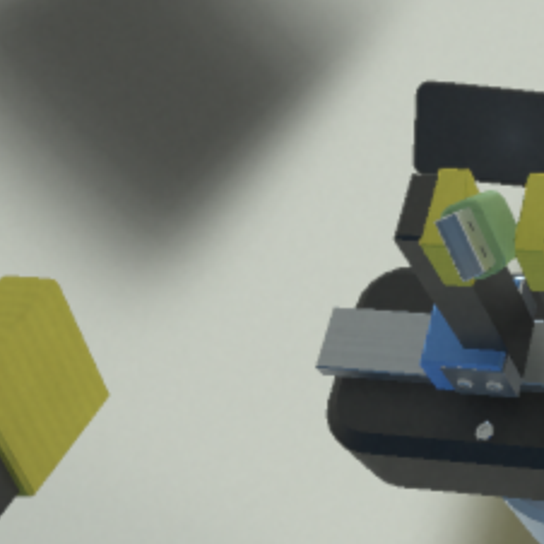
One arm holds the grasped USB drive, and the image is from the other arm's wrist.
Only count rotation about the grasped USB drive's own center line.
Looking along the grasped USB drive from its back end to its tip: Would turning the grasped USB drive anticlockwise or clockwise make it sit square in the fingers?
Anticlockwise

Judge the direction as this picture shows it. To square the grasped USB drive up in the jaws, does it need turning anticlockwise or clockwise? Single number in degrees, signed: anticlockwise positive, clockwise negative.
-26
